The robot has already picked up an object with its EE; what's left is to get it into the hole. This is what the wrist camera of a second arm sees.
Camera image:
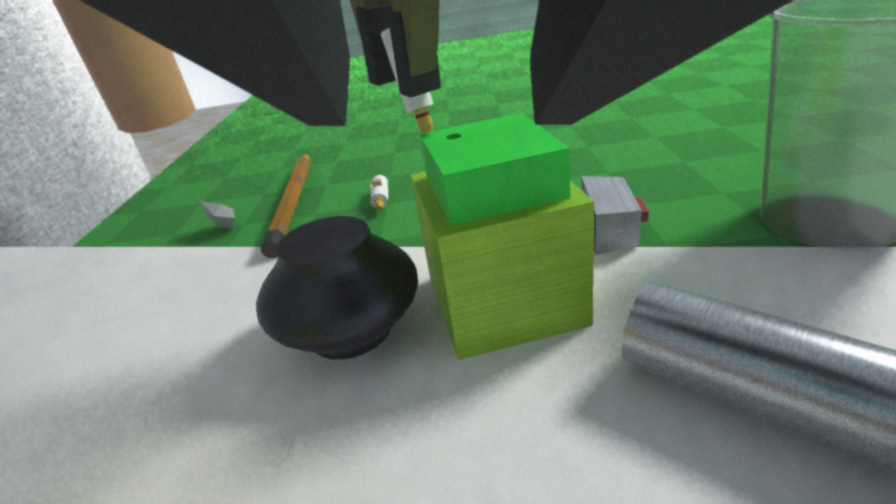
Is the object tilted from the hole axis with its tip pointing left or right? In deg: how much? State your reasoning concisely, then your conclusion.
Tip at (428, 132)
10 mm back along its center line: (418, 104)
If it were straight, that would be at (423, 104)
The difference has a component of 4.9 px left
At about 2.95 px/mm, that's 4.9 / 2.95 = 1.7 mm
Its upper end leans asin(1.7 / 10) = 10° that way, so its tip points right
Final answer: Right, 10°
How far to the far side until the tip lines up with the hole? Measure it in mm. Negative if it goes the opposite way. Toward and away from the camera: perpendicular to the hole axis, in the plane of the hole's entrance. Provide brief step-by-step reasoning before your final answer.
Tip at (428, 132), hole at (453, 136)
Gap along the axis ≈ 0.8 mm
Pushed straight in, it lands at (428, 134)
Its miss has a component of 5.4 px to the far side
Scale that way ≈ 0.93 px/mm
Offset = 5.4 / 0.93 = 5.8 mm
Final answer: -5.8
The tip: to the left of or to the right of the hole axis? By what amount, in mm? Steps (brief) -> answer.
Tip at (428, 132), hole at (453, 136)
Gap along the axis ≈ 0.8 mm
Pushed straight in, it lands at (428, 134)
Its miss has a component of 24.4 px left
Scale that way ≈ 2.93 px/mm
Offset = 24.4 / 2.93 = 8.3 mm
Final answer: Left, 8.3 mm
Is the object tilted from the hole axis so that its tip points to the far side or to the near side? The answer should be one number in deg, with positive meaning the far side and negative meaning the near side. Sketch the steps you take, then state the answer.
If it were straight, the object would be seen about 72° from end-on
It's seen about 90° from end-on
Its upper end leans 90 - 72 = 18° to the far side, so its tip points to the near side
Final answer: -18
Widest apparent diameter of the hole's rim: 17 px
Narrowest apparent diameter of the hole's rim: 5 px
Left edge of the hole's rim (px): (445, 137)
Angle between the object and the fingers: 23°
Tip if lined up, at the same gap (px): (452, 134)
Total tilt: 20°
